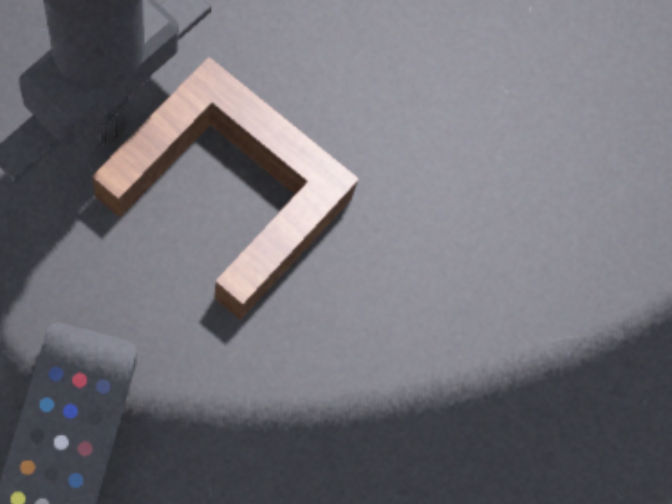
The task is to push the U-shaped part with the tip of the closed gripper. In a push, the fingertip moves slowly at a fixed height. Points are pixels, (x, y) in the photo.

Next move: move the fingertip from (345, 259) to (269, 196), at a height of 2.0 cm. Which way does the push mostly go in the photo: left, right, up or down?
left

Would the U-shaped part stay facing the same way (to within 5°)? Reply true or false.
true
